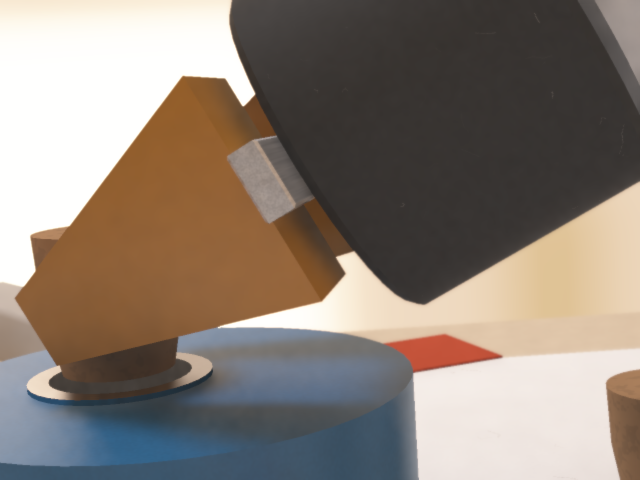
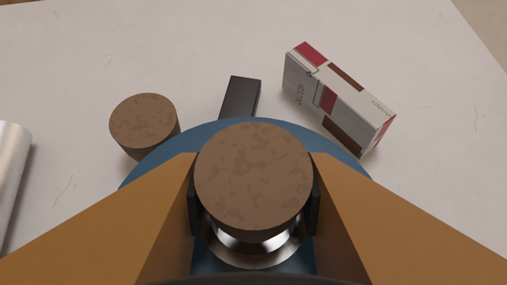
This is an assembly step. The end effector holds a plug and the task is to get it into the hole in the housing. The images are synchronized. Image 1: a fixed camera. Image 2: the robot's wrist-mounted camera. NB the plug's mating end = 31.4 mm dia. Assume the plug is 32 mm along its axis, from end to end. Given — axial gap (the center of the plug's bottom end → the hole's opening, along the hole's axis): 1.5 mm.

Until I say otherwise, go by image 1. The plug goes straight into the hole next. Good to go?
Yes. It's lined up and straight, so push it straight in.
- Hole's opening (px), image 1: [121, 373]
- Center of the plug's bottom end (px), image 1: [119, 367]
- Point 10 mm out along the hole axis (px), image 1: [117, 330]
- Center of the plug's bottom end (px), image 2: [253, 208]
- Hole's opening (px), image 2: [253, 210]
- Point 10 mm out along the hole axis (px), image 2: [253, 200]
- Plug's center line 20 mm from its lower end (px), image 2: [253, 186]
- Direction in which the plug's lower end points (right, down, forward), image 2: [0.00, 0.50, 0.87]
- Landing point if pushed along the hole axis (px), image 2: [253, 209]
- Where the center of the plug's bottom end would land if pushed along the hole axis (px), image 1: [120, 373]
